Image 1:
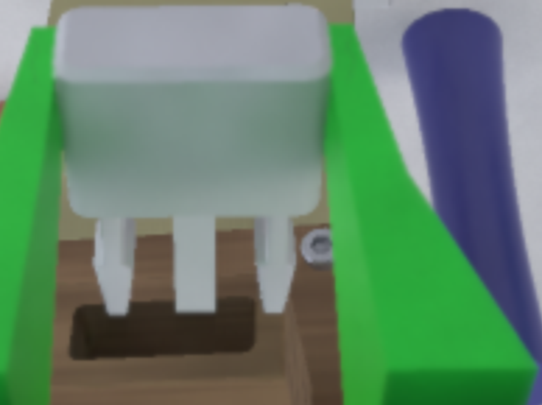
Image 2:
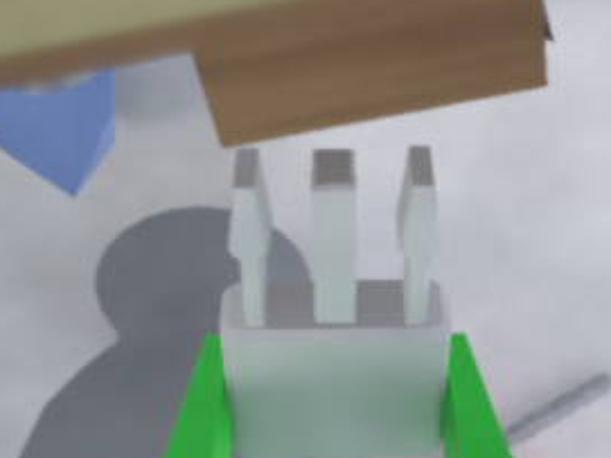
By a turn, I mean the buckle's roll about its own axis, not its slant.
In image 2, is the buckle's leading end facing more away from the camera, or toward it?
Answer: toward
